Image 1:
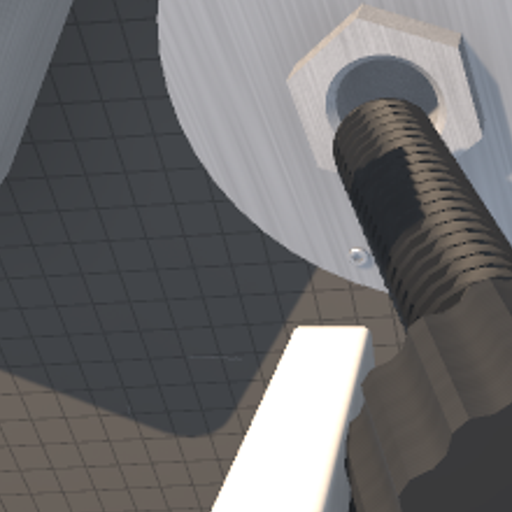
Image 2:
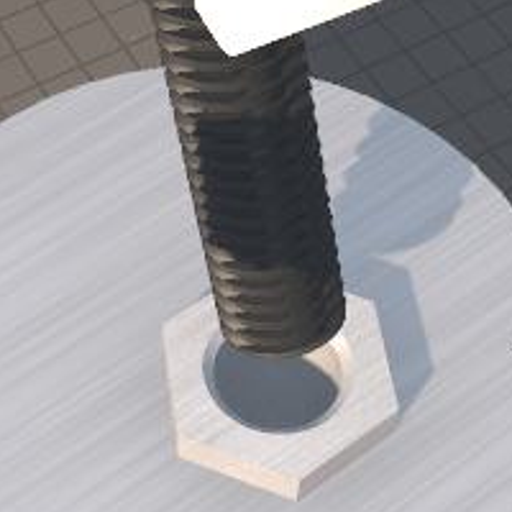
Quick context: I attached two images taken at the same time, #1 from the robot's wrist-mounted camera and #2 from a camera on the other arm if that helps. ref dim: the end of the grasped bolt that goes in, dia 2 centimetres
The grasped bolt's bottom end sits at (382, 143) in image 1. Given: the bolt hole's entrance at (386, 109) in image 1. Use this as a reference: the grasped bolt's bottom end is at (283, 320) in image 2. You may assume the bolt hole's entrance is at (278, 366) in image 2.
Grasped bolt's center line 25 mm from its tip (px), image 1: (416, 206)
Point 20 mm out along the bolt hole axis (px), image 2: (284, 299)
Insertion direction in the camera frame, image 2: [0.02, 0.56, 0.83]
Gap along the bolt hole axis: 12.0 mm
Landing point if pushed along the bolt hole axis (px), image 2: (279, 359)
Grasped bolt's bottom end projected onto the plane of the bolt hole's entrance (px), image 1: (391, 113)

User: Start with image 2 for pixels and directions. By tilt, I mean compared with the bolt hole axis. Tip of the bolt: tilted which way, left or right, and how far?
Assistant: 13° to the right

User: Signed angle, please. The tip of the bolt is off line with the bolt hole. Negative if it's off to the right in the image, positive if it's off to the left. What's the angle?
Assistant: -13°

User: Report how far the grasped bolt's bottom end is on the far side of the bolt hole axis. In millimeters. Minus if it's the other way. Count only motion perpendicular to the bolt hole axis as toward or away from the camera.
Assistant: 1.3

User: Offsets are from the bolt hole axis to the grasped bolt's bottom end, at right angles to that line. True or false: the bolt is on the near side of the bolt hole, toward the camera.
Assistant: False

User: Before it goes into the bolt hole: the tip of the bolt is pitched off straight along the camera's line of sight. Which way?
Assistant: Toward the lens

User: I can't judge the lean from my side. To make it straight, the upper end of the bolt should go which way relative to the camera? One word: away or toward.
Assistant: toward
